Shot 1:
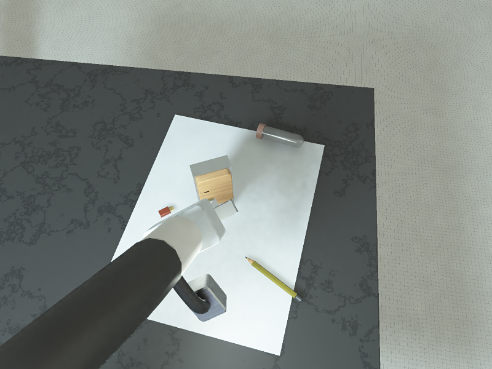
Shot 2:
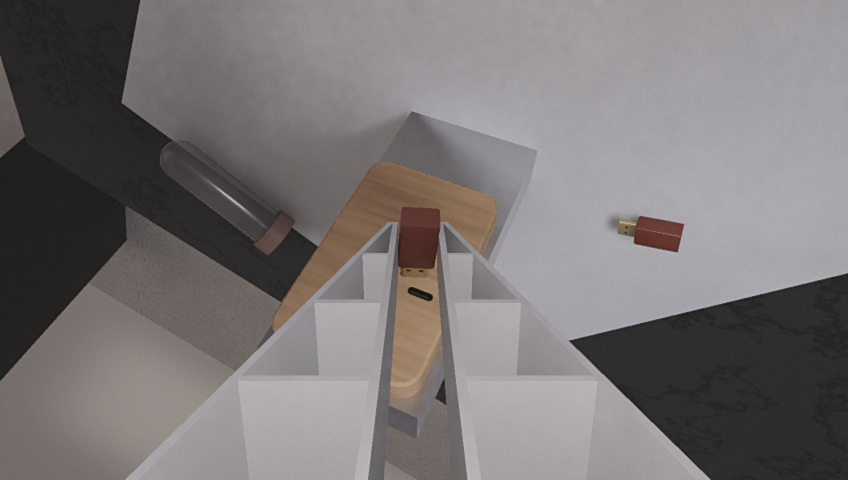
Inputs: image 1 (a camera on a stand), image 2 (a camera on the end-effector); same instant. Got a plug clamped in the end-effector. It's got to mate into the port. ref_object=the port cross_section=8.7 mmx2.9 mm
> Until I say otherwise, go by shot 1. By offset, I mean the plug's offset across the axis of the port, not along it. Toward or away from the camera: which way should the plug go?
Away from the camera
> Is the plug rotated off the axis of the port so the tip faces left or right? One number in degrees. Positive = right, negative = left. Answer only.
1.4
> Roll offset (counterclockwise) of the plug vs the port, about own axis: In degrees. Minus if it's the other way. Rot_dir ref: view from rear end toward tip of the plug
24.0
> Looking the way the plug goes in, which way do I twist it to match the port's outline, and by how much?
Clockwise, 24.0°
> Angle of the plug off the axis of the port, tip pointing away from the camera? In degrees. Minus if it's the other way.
-8.4
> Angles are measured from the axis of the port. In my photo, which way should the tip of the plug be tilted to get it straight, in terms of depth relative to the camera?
Away from the camera
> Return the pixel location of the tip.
(209, 198)
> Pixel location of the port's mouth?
(206, 191)
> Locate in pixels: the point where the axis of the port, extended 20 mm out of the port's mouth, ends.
(210, 203)
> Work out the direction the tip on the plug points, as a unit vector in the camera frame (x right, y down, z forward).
[-0.29, -0.89, 0.34]
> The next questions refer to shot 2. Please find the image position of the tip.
(414, 274)
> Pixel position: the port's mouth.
(420, 293)
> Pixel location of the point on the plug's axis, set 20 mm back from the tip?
(419, 227)
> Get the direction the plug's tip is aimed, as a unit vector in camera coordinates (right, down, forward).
[-0.08, 0.68, 0.73]
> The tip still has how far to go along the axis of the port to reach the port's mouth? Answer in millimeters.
13 mm
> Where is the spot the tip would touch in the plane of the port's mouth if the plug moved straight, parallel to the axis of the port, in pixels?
(414, 296)
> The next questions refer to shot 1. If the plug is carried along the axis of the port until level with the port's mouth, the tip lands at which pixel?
(207, 191)
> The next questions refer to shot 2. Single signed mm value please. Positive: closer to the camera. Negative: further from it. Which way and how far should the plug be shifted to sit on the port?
-1
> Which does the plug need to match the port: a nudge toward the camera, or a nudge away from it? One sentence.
It needs a nudge away from the camera.
